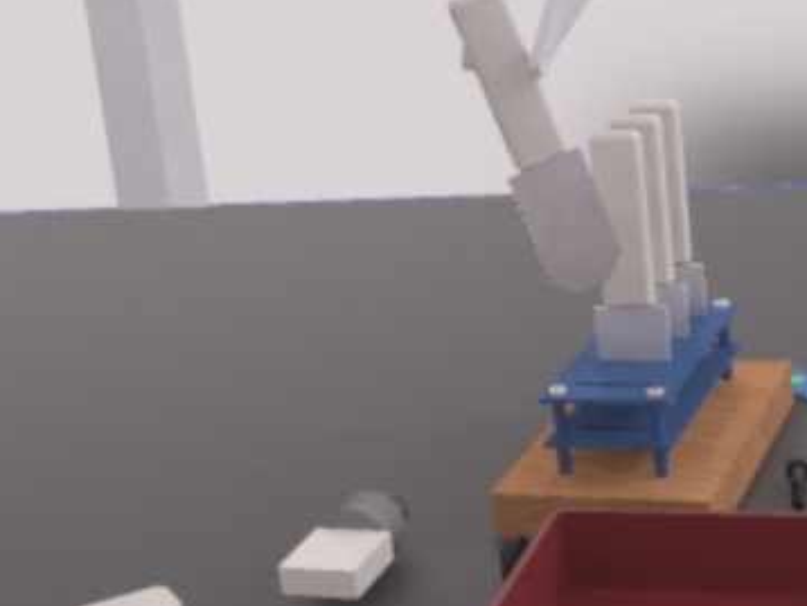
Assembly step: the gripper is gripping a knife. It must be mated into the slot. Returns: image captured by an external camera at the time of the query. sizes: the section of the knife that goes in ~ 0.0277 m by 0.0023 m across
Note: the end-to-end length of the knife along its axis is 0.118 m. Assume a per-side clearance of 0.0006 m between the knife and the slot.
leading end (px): (594, 285)
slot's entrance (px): (614, 384)
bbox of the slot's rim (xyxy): [575, 382, 654, 385]
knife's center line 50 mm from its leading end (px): (544, 165)
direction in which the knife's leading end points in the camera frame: [0.41, 0.84, 0.35]
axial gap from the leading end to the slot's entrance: 37.1 mm
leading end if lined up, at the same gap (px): (605, 286)
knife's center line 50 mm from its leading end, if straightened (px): (580, 149)
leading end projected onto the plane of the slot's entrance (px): (603, 382)
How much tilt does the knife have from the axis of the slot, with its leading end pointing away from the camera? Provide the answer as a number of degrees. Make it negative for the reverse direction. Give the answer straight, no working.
10
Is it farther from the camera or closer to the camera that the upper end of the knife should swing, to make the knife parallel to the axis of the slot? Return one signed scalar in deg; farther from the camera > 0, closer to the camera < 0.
10
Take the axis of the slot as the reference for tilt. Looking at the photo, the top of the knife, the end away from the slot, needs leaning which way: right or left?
right
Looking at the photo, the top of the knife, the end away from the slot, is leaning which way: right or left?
left
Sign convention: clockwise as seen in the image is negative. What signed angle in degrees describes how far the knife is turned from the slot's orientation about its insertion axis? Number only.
31
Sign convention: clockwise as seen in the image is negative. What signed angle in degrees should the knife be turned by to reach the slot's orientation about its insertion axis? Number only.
-31
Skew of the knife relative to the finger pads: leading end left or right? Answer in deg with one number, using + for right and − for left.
21
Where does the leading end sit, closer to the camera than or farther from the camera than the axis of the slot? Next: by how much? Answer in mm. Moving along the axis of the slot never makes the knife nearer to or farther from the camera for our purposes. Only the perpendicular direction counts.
Can't tell exactly from this view: somewhere between 4.0 mm closer and 8.0 mm farther. A closer look or another angle would help.
